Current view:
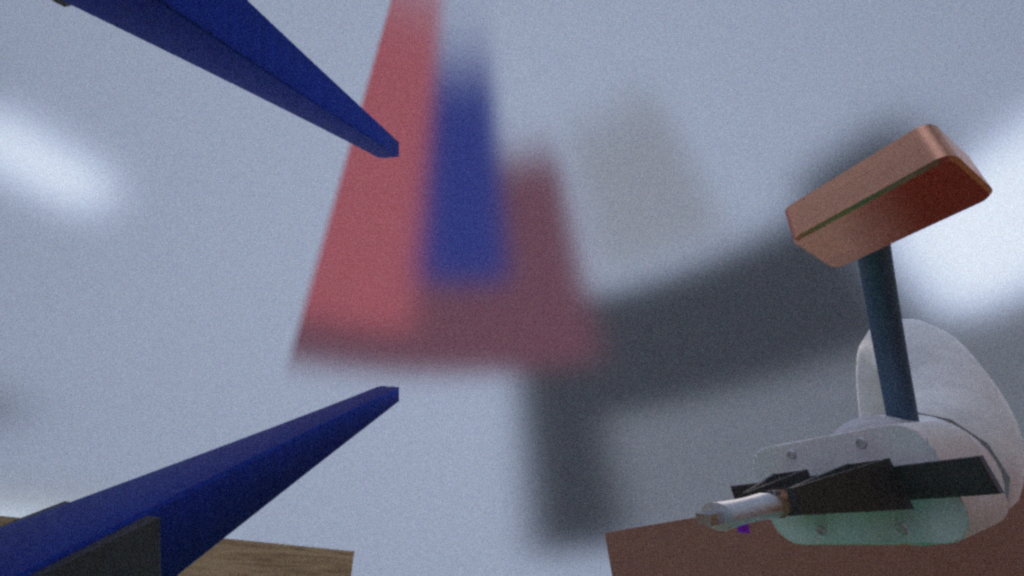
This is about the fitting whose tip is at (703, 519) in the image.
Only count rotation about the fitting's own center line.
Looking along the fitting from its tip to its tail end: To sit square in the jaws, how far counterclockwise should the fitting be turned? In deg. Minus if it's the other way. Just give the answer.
6.5
